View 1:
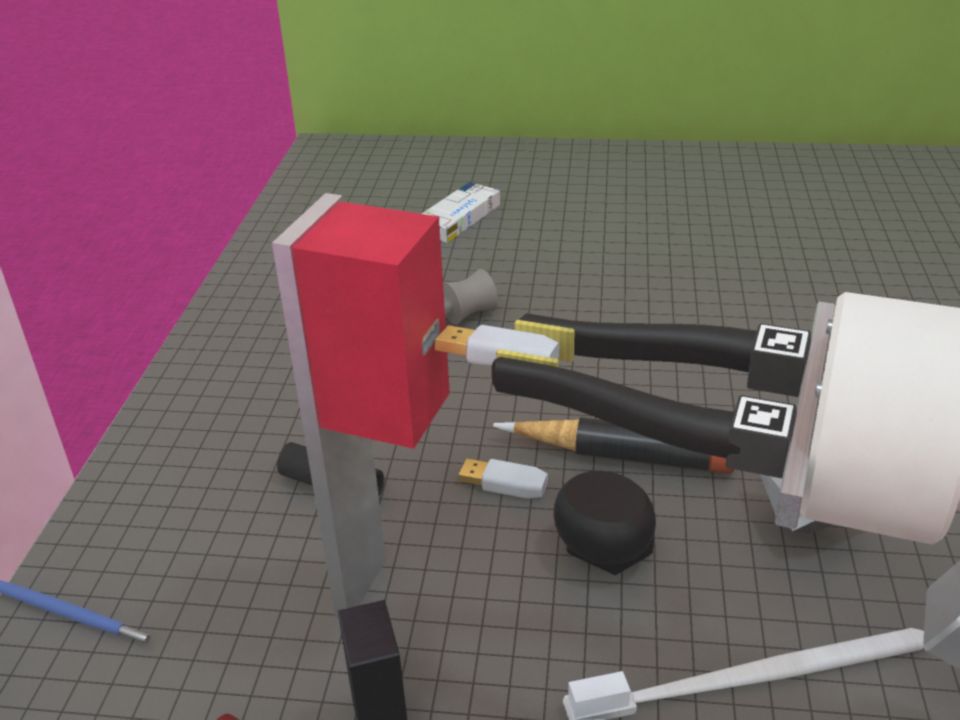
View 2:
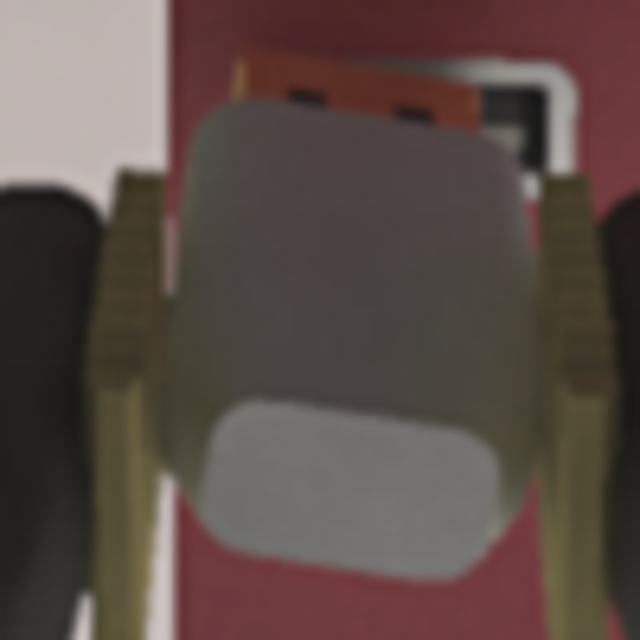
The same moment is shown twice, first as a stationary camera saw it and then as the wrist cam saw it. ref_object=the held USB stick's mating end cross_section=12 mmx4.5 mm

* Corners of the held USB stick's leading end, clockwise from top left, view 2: (241, 43), (479, 81), (462, 163), (227, 126)
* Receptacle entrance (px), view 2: (426, 129)
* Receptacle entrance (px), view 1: (430, 336)
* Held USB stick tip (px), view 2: (352, 103)
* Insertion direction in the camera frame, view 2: [0.03, -0.39, 0.92]
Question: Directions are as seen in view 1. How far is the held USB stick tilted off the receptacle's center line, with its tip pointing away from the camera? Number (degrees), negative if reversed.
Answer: 0.6
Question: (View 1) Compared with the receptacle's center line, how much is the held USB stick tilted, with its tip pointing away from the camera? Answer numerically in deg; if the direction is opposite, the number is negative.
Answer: 0.6
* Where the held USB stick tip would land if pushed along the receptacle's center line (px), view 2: (353, 86)
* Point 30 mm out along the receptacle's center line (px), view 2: (437, 387)
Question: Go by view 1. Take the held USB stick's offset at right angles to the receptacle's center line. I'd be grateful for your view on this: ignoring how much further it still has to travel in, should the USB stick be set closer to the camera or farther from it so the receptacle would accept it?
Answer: closer
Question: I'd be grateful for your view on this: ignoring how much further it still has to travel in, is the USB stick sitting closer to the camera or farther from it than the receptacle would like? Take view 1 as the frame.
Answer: farther
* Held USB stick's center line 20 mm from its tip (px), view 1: (495, 347)
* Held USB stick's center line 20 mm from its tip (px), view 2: (351, 273)
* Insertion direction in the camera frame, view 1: [-0.94, -0.18, 0.30]
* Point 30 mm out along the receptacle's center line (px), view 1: (513, 352)
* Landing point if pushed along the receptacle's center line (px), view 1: (435, 336)
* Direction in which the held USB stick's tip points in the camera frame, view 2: [0.03, -0.41, 0.91]
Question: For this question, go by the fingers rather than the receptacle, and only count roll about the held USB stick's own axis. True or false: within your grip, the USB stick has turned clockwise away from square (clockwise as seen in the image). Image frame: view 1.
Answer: True
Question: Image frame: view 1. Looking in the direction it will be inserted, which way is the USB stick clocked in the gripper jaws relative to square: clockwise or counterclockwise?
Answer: Clockwise
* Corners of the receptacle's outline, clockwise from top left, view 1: (437, 321), (438, 333), (424, 352), (423, 340)
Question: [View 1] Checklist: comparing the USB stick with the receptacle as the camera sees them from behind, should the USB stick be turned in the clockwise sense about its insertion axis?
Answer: No
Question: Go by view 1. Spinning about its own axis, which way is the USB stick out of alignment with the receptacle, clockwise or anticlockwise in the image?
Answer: It's out clockwise.
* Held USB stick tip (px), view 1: (441, 337)
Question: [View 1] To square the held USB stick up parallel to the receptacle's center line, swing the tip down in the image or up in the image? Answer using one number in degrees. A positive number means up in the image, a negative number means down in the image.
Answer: 0.8
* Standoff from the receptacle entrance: 2 mm
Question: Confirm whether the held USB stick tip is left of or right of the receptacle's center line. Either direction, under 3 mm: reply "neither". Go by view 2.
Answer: Left
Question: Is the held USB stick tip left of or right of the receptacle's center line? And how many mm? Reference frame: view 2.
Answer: 4 mm left
